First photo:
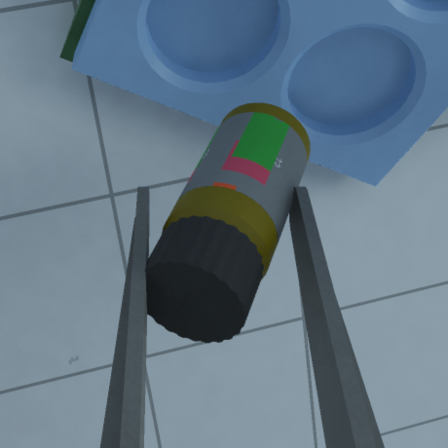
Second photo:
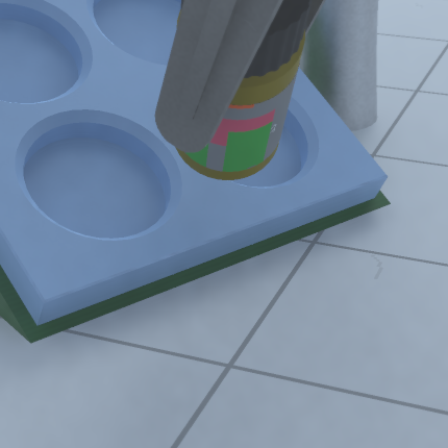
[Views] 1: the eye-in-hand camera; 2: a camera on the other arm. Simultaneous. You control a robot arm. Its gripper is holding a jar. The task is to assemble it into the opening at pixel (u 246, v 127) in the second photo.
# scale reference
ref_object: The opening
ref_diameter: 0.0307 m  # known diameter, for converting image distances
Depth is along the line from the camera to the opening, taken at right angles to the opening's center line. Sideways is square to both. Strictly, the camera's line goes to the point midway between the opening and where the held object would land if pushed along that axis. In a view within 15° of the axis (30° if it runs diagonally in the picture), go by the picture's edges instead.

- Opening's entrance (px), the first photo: (352, 89)
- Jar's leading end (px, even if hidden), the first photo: (265, 139)
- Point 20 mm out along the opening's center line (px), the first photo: (370, 140)
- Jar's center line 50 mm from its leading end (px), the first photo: (193, 296)
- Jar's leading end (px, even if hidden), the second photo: (225, 135)
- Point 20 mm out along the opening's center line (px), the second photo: (275, 63)
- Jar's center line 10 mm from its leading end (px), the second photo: (229, 111)
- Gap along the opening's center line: 0.0168 m
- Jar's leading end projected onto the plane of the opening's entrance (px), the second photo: (202, 189)
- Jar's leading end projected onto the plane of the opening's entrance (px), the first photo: (258, 96)
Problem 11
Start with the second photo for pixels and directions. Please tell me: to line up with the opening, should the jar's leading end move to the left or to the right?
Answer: Right
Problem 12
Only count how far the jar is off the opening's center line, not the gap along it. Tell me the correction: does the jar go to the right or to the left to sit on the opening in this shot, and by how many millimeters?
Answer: To the right, 3.3 millimeters
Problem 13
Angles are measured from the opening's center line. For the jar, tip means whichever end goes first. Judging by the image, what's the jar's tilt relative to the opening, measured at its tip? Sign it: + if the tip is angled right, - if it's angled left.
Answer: 6°
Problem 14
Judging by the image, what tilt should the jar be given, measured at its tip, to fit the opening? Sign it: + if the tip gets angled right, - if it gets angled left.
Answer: -6°
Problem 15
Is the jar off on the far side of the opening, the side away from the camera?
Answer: No
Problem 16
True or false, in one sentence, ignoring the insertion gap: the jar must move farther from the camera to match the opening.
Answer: True, it must move farther from the camera.
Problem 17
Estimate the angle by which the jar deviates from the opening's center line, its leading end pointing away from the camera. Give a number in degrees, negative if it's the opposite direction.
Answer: +20
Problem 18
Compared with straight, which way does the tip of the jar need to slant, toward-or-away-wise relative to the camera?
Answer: Toward the camera
